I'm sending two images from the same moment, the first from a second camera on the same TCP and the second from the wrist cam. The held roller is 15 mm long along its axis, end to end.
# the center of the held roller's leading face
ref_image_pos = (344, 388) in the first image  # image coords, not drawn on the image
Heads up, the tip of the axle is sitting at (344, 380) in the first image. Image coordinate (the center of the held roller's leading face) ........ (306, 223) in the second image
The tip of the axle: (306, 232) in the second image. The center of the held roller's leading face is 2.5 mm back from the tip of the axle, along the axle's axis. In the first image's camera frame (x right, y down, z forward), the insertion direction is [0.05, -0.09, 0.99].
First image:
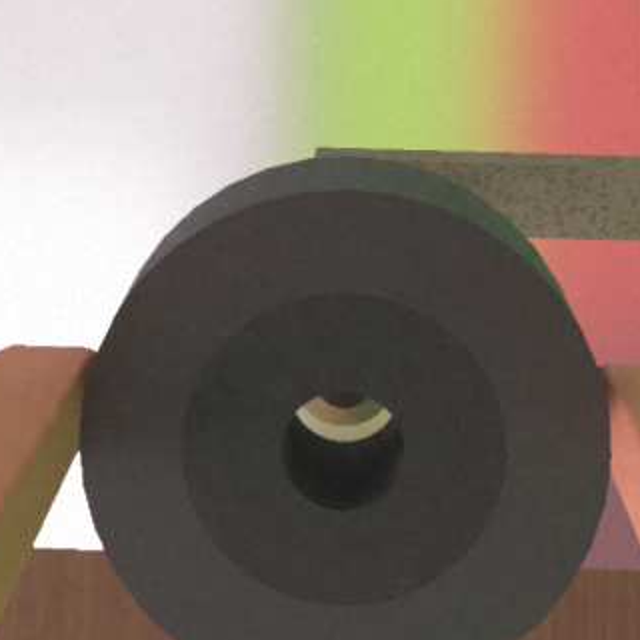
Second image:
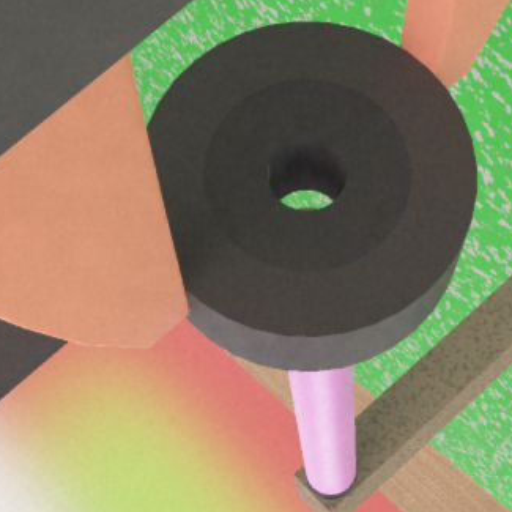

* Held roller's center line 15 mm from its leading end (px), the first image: (343, 450)
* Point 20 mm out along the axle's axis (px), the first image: (342, 445)
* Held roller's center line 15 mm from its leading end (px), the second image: (307, 174)
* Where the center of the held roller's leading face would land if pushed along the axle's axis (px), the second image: (307, 232)
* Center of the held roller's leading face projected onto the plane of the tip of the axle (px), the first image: (344, 381)

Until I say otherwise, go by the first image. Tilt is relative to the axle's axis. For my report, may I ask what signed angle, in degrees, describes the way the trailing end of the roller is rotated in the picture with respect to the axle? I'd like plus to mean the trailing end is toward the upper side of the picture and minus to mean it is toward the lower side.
-4°

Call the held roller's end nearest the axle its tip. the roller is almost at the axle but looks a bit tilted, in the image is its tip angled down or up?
its tip is angled up.
